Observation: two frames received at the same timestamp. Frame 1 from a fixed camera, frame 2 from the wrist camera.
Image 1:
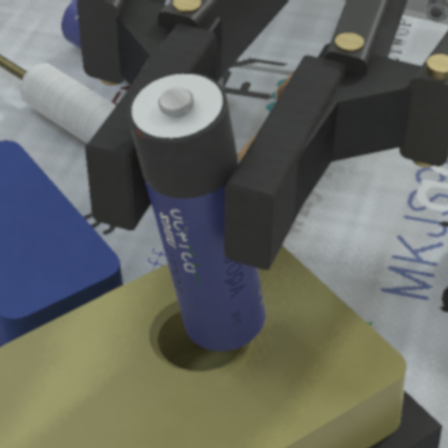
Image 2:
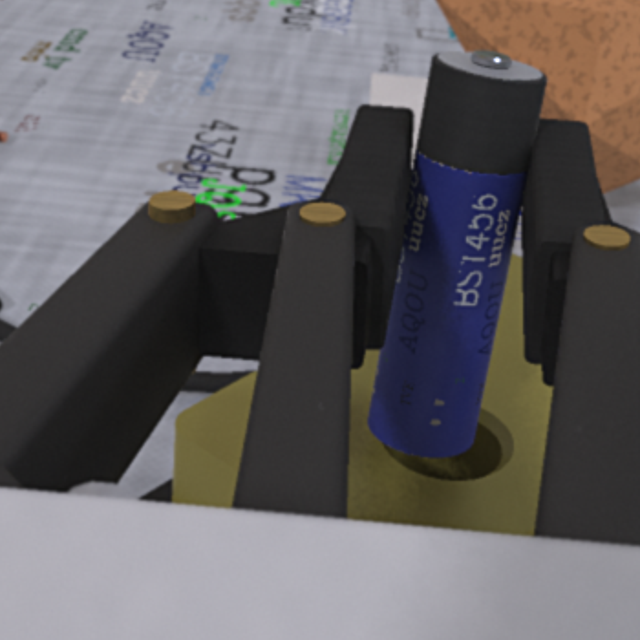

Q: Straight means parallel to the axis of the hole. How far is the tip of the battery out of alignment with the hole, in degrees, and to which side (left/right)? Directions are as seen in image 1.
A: 6 degrees, right

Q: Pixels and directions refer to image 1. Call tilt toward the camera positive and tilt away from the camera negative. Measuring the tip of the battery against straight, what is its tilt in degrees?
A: -5°

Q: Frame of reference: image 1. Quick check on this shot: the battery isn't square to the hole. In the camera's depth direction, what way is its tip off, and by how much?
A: Away from the camera, 5°

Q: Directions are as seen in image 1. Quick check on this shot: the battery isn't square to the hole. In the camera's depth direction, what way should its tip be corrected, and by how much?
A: Toward the camera, 5°

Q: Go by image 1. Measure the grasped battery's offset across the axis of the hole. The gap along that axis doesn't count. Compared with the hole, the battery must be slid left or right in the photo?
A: Left

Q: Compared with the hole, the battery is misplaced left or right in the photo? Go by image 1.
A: Right

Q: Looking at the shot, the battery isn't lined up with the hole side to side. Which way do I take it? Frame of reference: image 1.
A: Left

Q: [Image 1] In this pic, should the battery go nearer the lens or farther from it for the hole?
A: Nearer

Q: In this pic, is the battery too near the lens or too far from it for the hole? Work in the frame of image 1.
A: Too far

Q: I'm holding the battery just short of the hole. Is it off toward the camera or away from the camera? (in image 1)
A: It's off away from the camera.
